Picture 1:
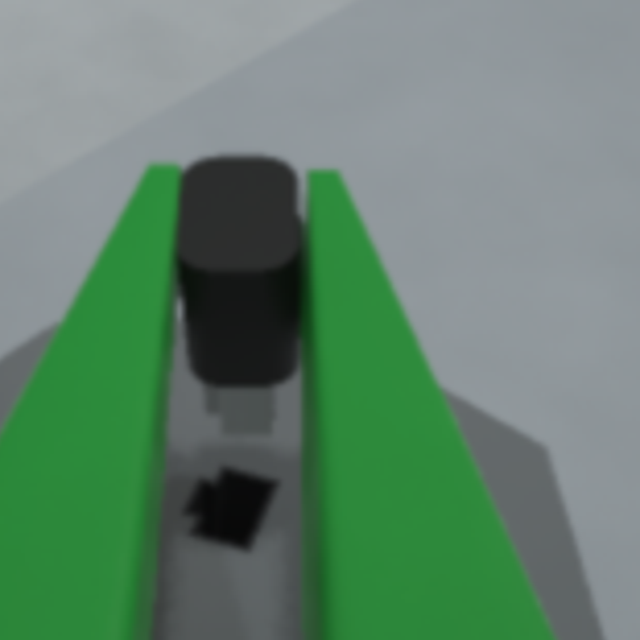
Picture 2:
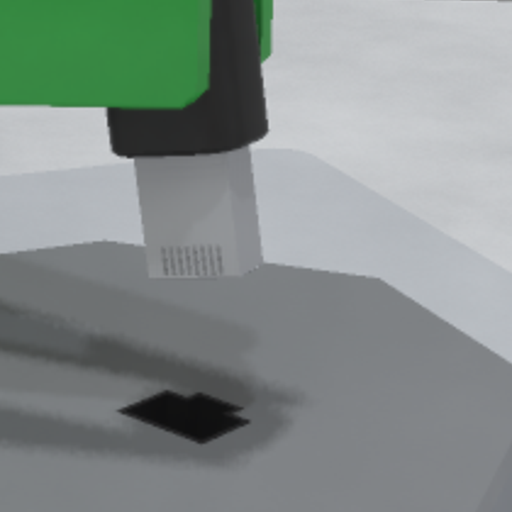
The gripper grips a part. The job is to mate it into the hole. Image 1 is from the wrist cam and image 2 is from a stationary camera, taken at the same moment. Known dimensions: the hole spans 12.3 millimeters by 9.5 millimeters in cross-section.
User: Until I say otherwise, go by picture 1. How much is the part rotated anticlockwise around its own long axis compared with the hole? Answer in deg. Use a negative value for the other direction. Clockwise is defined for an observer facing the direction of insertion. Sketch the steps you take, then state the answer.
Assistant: Across its tip, its midline runs from (215, 399) to (282, 399)
Matched to the hole, that would run from (216, 391) to (280, 408)
So it's rolled about 17° anticlockwise
=> +17
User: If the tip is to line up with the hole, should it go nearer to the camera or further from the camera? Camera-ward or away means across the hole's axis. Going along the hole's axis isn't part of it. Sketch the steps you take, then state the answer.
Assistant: Picture 1: tip at (248, 399), hole at (235, 508)
Picture 2: tip at (206, 272), hole at (184, 416)
Let g be the gap along the axis, d the offset away from picture 1's camera, and s the offset to the right in picture 1
s ≈ 1.1 mm
In picture 1 it looks 14.4 mm out along the axis: 0.63 g + 0.78 d = 14.4
In picture 2 it looks 16.7 mm out along the axis: 0.91 g - 0.18 d - 0.37 s = 16.7
Solving: g = 19.4 mm, d = 2.8 mm
=> Nearer
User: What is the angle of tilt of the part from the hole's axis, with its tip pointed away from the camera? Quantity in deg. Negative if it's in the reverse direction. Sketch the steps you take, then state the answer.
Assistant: If it were straight, the part would be seen about 43° from end-on
It's seen about 33° from end-on
Its top leans 43 - 33 = 10° nearer to the camera, so its tip points further from the camera
=> +10
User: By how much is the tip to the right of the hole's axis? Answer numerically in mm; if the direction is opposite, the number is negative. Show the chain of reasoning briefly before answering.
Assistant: Tip at (248, 399), hole at (235, 508)
Gap along the axis ≈ 19.2 mm
Pushed straight in, it lands at (244, 492)
Its miss has a component of 8.0 px to the right
Scale that way ≈ 7.17 px/mm
Offset = 8.0 / 7.17 = 1.1 mm
=> +1.1
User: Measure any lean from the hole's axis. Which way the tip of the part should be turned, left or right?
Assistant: It should be turned to the left.
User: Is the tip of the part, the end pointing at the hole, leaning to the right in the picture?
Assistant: Yes
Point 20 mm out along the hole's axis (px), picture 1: (239, 412)
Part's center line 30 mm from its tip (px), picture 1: (240, 257)
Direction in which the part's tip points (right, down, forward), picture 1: [0.03, 0.75, 0.67]
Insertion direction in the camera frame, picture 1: [-0.03, 0.85, 0.52]
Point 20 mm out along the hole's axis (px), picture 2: (187, 259)
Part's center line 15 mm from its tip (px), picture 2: (191, 145)
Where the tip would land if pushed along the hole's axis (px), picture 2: (202, 424)
